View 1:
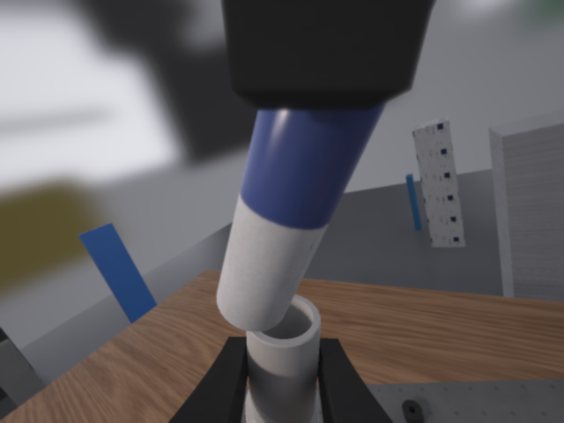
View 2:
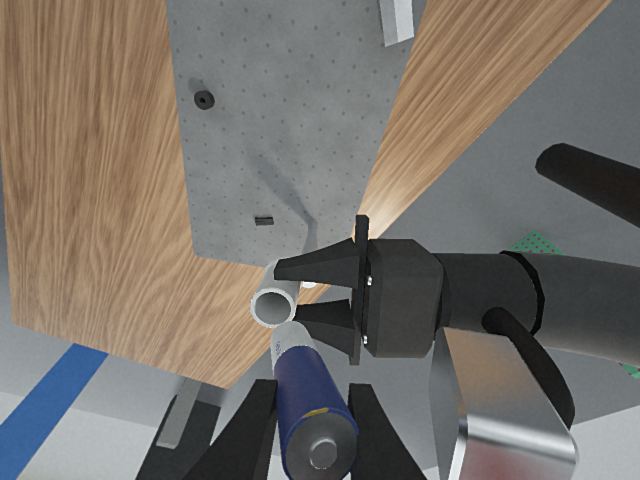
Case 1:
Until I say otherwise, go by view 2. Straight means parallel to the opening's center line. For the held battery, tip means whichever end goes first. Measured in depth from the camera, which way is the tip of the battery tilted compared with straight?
Away from the camera

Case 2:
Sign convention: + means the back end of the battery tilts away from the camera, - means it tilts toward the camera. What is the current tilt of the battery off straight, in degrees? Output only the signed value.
-20

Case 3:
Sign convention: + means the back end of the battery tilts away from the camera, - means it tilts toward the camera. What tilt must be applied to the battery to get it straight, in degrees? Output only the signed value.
+20

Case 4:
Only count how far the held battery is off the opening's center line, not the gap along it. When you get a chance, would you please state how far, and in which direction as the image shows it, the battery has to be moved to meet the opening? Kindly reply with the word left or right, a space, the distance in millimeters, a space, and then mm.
left 12 mm

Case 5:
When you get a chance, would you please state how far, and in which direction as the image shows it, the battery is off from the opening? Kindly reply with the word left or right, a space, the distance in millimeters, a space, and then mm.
right 12 mm

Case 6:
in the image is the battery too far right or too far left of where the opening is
too far right

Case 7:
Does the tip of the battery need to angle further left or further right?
Further right

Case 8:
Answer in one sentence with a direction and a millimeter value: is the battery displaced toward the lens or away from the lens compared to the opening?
It is displaced 5 mm away from the lens.
